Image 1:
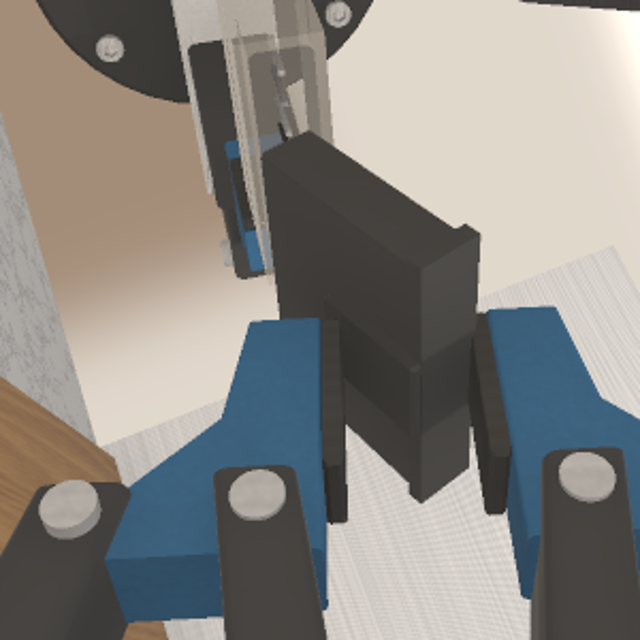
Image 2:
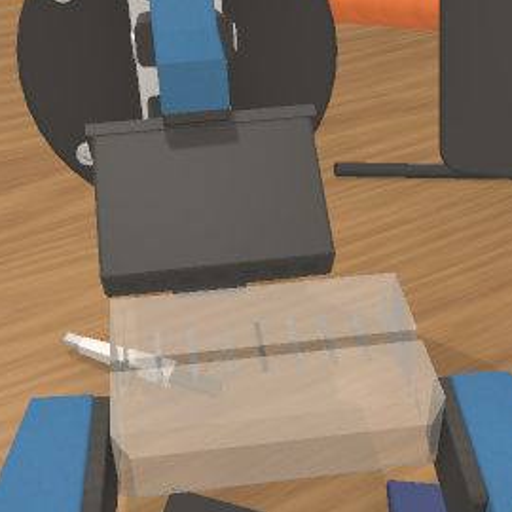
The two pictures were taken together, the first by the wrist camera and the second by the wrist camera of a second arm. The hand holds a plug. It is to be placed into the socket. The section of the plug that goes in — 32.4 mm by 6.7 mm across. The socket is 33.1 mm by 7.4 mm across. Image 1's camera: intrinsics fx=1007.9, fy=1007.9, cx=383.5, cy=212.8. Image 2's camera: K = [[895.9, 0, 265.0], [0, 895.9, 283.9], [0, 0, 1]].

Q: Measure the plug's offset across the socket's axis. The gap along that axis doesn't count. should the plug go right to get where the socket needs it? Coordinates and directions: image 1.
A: yes
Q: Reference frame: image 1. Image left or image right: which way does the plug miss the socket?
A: Image left
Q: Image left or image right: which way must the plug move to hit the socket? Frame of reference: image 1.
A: Image right
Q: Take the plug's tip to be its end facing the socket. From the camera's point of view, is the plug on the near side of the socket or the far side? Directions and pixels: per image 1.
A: The far side.
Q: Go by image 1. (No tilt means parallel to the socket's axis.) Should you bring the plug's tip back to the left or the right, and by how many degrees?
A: The right, 26°
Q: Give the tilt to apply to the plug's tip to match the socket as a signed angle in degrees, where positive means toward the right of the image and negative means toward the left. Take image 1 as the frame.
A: +26°
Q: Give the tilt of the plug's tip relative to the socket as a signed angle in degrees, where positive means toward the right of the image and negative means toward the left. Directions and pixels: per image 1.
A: -26°
